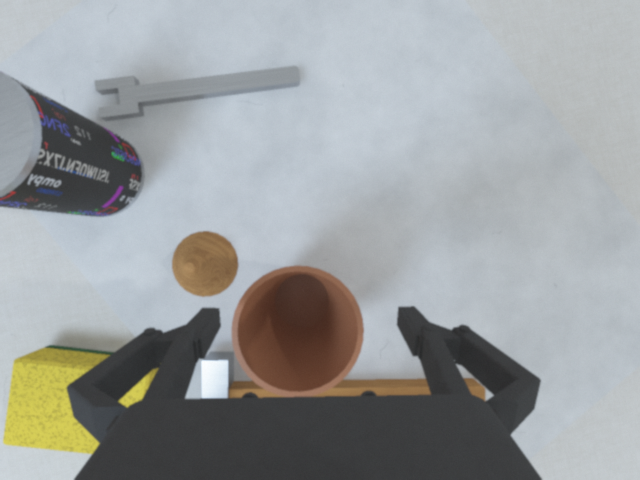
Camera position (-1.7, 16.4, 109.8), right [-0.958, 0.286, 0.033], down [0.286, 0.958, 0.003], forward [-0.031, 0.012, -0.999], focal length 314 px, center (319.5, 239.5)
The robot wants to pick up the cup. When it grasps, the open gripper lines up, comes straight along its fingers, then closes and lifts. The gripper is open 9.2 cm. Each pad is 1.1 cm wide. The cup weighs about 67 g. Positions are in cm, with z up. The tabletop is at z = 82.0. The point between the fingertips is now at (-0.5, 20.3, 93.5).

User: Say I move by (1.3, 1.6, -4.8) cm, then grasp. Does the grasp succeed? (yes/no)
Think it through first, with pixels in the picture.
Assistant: Open fingertips: (229, 328) and (366, 327)
Their height above the table: 6.7 cm
Way in: clear.
The fingers overlap it by 3.1 cm from their tips.
Width at the pads: 7.3 cm
Once gripped, the pads press on it about 10° from head-on.
Weight: about 67 g
Center of mass: (300, 311)
The pads can hold that.
Answer: yes

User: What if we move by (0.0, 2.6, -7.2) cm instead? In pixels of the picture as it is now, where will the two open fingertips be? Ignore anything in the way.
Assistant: (258, 326) and (380, 325)

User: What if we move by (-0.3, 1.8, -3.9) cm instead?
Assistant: (249, 327) and (392, 326)

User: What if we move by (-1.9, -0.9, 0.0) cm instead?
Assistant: (251, 289) and (427, 288)

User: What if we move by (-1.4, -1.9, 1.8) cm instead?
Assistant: (227, 278) and (424, 278)

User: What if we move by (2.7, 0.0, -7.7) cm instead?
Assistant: (215, 302) and (336, 301)

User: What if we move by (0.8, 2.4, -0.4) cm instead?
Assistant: (220, 363) and (393, 361)

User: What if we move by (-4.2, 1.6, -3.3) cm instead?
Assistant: (307, 308) and (452, 307)

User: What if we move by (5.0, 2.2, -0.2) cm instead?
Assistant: (141, 385) and (318, 382)
